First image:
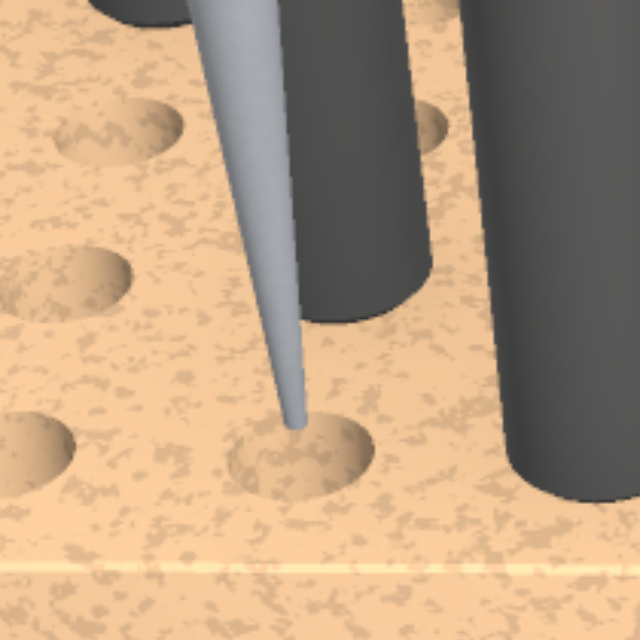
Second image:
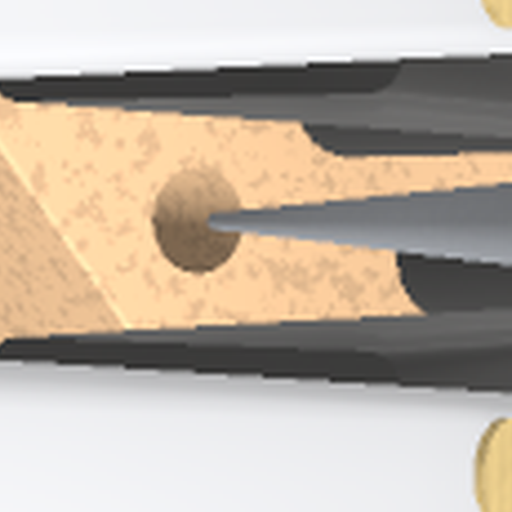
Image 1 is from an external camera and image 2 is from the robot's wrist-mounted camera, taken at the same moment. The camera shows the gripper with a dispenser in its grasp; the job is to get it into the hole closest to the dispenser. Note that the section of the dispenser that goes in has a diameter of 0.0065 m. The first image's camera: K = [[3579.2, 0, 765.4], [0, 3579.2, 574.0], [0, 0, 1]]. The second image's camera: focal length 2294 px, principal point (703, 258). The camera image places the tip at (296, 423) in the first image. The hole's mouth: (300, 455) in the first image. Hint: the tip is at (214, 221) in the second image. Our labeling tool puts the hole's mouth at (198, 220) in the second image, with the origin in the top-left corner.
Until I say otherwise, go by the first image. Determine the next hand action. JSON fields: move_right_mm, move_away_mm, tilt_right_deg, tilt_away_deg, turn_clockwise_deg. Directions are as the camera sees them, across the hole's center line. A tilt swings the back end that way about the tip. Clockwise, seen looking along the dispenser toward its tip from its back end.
{"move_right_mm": 0.0, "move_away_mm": 0.1, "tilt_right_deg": 0, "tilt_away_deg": 0, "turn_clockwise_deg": 0}
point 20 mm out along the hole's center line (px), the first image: (255, 153)
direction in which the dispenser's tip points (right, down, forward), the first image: [0.04, 0.78, 0.63]
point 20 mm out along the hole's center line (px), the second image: (354, 221)
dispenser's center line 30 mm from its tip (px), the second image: (464, 223)
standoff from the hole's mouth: 2.3 mm
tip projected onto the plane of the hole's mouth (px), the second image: (198, 221)
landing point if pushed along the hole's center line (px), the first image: (301, 456)
